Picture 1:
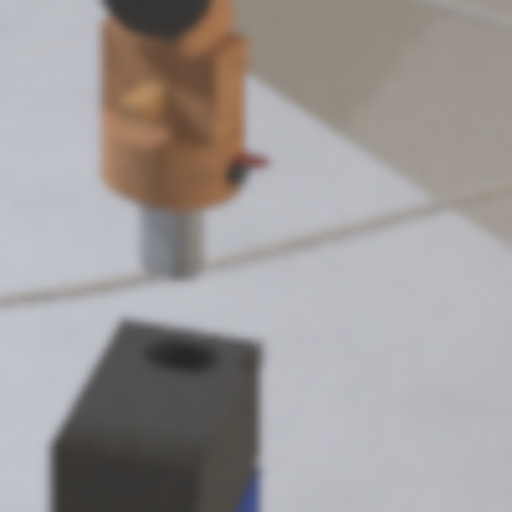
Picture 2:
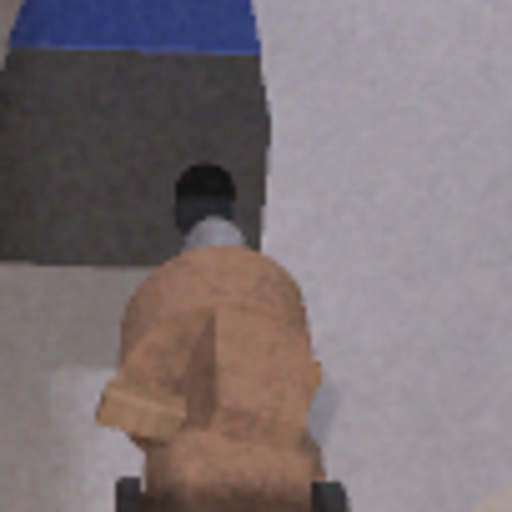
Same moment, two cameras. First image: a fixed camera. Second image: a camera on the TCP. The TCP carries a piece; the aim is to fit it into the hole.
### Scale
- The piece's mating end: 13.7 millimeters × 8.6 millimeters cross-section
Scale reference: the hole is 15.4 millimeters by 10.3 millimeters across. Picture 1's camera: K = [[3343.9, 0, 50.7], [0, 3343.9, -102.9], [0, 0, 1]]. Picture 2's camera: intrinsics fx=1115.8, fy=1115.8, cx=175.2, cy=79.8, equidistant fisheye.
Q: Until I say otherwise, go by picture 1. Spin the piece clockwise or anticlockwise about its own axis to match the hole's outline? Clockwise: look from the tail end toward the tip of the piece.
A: anticlockwise
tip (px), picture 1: (170, 267)
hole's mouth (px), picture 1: (181, 356)
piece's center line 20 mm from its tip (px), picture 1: (171, 178)
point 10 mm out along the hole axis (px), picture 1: (182, 313)
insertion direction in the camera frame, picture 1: [0.00, 0.91, 0.42]
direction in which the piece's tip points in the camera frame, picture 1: [0.00, 0.91, 0.42]
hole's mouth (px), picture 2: (204, 203)
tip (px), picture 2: (209, 253)
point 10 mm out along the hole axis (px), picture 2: (206, 233)
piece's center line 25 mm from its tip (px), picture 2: (214, 352)
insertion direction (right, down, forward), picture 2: [0.00, -0.41, 0.91]
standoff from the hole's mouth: 19.9 mm
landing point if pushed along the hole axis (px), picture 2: (205, 190)
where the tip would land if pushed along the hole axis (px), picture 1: (169, 354)
